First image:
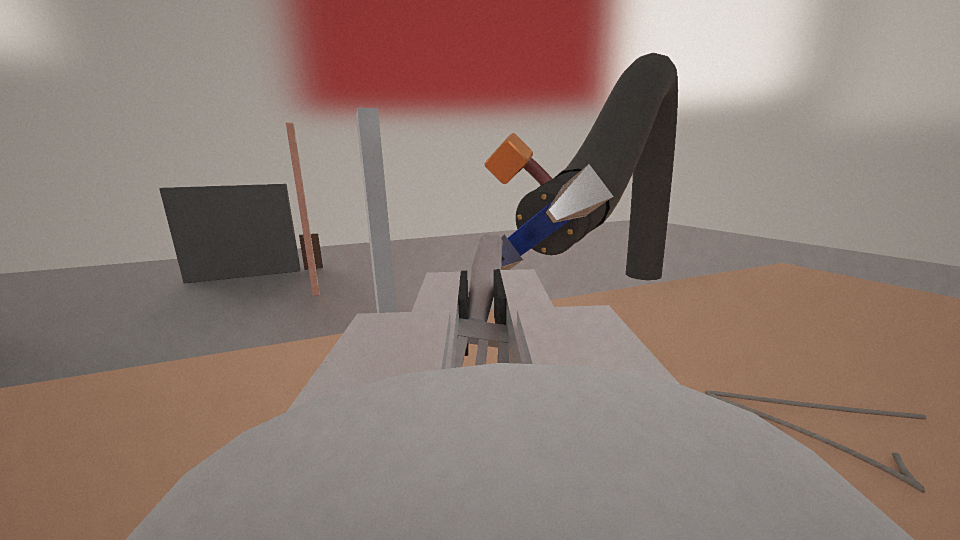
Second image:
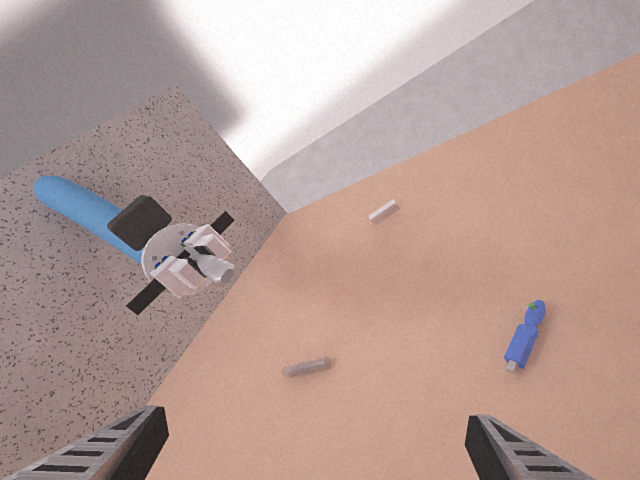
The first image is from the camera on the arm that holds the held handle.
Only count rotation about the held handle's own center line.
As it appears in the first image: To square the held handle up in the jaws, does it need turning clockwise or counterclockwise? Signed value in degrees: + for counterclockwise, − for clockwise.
+9
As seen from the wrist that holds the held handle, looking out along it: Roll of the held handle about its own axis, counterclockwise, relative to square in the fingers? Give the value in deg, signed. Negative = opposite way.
-9
